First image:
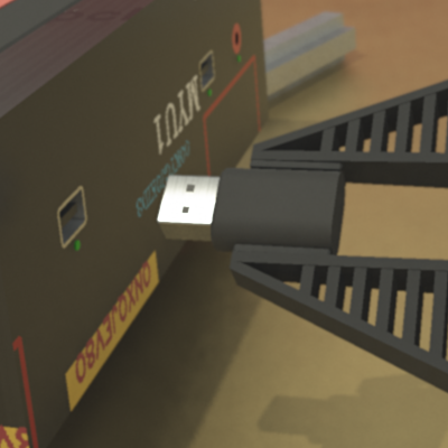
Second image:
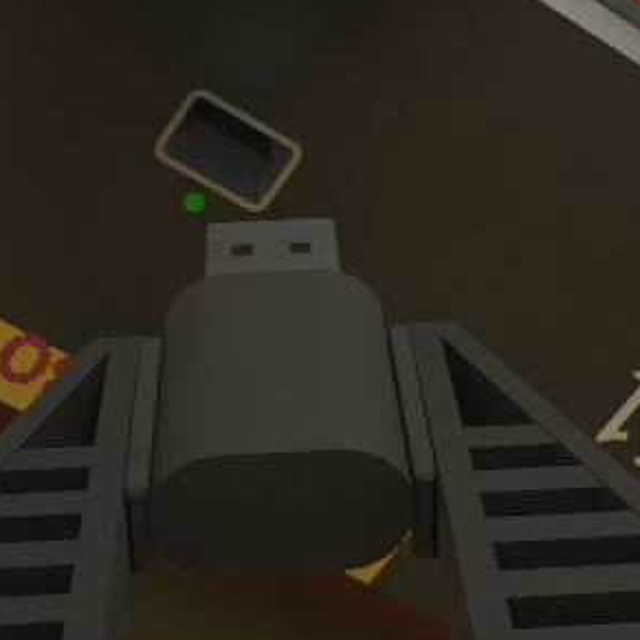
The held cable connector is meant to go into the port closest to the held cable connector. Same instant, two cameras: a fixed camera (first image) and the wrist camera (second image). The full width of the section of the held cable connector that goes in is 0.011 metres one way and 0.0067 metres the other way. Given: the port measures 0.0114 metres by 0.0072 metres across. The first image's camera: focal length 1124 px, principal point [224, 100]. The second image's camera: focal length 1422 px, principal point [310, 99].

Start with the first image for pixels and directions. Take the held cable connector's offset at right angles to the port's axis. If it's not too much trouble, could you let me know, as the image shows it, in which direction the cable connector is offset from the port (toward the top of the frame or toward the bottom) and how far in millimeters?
Toward the top of the frame, 2.8 mm
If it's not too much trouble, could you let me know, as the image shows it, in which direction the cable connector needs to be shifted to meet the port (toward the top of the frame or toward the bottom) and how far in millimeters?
Toward the bottom of the frame, 2.8 mm
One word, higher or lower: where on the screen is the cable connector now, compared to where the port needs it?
higher
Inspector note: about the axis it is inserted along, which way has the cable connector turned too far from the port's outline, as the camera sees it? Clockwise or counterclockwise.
counterclockwise
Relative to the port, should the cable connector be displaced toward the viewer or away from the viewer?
Toward the viewer
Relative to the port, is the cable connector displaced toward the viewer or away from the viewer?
Away from the viewer
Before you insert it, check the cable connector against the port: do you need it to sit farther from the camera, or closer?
Closer
